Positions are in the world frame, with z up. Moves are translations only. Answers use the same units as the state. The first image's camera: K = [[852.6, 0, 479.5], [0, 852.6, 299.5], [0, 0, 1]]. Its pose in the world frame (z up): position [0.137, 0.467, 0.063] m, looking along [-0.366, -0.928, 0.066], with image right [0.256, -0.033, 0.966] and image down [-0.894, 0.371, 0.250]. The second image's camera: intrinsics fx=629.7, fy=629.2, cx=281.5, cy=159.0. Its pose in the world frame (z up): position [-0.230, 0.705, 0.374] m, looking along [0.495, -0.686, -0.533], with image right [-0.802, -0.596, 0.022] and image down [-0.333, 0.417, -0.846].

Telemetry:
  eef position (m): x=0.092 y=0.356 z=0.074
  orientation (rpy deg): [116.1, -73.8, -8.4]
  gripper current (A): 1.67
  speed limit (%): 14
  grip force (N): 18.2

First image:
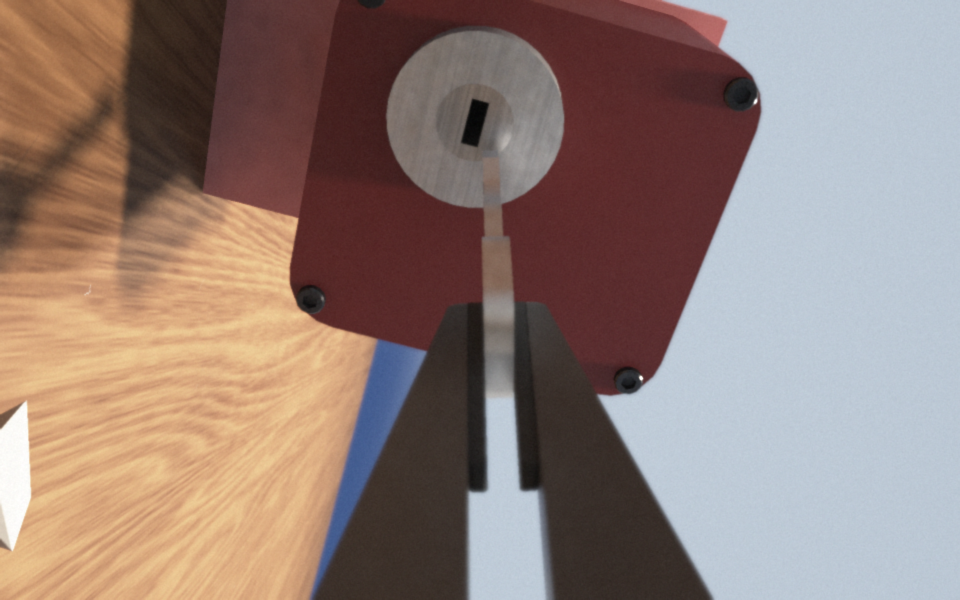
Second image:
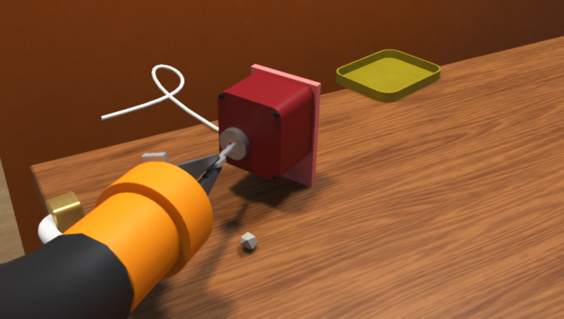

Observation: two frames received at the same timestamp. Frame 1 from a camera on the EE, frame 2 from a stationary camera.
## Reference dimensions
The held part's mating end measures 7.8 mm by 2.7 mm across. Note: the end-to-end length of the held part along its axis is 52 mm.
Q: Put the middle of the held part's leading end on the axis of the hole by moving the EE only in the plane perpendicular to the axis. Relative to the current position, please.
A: x=0.004 y=0.000 z=-0.004
